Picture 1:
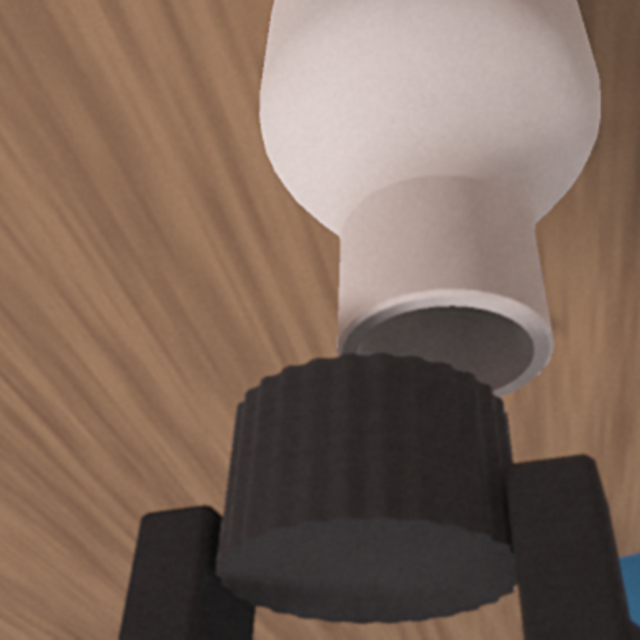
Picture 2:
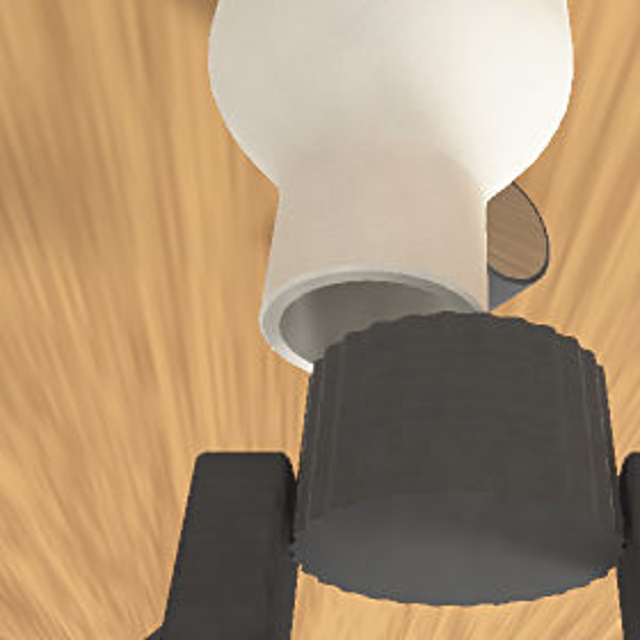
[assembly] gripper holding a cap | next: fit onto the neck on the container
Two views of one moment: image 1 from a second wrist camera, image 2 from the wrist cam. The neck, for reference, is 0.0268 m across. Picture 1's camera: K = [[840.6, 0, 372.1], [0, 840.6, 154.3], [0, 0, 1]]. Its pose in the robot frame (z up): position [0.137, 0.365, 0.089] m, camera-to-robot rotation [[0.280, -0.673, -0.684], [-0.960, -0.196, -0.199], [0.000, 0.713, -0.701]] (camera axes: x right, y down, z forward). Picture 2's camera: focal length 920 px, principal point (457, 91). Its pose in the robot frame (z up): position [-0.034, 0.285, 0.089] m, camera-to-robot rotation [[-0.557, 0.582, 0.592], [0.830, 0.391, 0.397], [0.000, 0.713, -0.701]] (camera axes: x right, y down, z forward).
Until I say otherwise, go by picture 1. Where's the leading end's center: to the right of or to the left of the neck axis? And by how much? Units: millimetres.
9.3 mm left
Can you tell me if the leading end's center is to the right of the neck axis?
No
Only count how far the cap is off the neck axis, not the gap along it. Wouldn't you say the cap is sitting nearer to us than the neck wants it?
No
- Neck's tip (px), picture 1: (445, 356)
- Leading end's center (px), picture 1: (371, 424)
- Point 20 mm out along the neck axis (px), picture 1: (456, 520)
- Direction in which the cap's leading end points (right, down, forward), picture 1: [0.00, -0.71, 0.70]
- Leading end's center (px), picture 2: (457, 389)
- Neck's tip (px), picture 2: (374, 332)
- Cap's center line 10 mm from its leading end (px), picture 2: (457, 480)
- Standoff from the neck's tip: 7.3 mm
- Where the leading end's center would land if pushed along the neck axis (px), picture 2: (457, 330)
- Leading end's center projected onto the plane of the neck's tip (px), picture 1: (371, 370)
